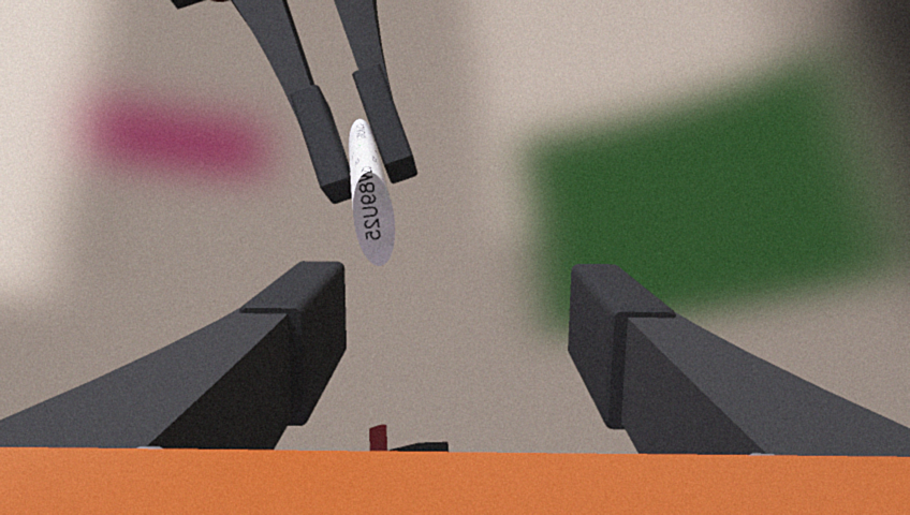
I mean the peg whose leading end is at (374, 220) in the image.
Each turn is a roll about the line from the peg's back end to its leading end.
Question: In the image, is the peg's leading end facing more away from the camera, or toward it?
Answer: toward
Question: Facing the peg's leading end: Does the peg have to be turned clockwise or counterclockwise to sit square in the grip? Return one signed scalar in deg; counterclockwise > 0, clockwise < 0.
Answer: 13
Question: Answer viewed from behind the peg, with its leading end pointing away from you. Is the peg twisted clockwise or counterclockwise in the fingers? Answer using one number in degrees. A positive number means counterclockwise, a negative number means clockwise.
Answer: 13
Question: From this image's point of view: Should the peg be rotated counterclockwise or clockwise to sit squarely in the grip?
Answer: counterclockwise
